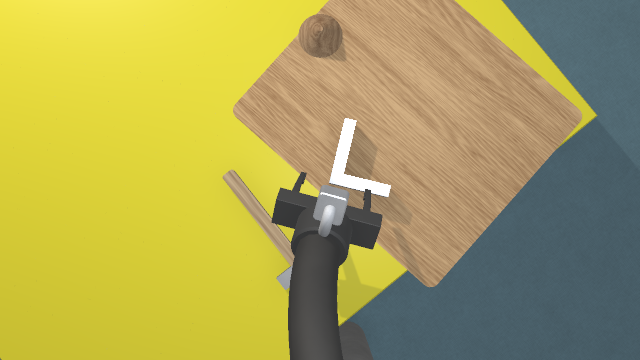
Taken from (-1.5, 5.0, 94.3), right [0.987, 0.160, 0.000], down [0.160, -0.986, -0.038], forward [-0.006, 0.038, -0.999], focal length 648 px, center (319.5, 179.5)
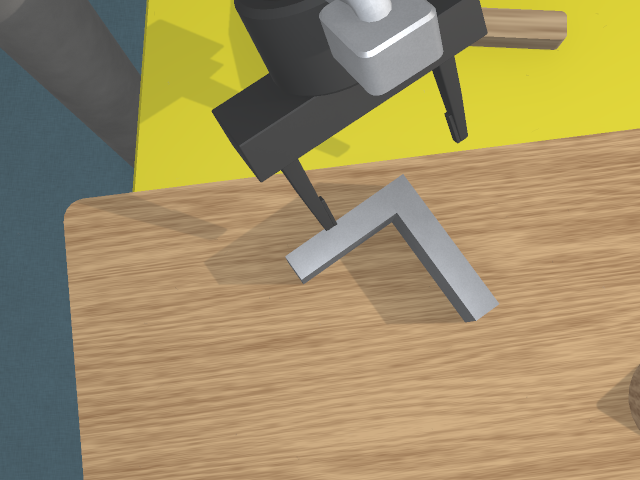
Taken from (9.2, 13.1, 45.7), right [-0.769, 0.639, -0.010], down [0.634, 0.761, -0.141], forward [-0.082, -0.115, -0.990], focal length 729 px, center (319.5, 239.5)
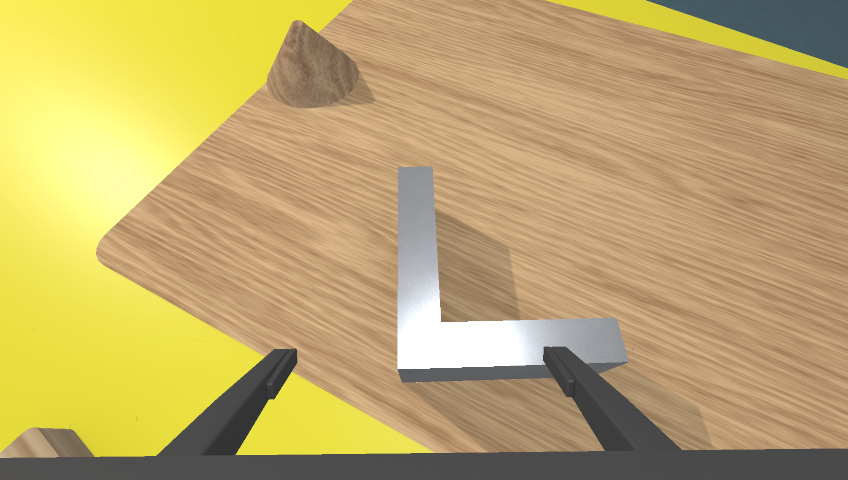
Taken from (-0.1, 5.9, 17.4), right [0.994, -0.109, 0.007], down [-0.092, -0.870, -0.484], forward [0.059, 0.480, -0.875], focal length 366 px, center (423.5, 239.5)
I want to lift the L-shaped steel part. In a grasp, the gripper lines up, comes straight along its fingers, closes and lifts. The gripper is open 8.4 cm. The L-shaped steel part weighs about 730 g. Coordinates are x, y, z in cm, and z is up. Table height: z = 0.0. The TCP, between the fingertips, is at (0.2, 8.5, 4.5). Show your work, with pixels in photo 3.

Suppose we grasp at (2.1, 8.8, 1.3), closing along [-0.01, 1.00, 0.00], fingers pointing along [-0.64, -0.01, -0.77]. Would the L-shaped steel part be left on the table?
Open fingertips: (450, 267) and (485, 472)
Their height above the table: 1.3 cm
Way in: clear.
The fingers overlap it by 3.0 cm from their tips.
Width at the pads: 1.7 cm
Once gripped, the pads press on it head-on.
Weight: about 730 g
Center of mass: (458, 301)
The pads can hold that.
Answer: No
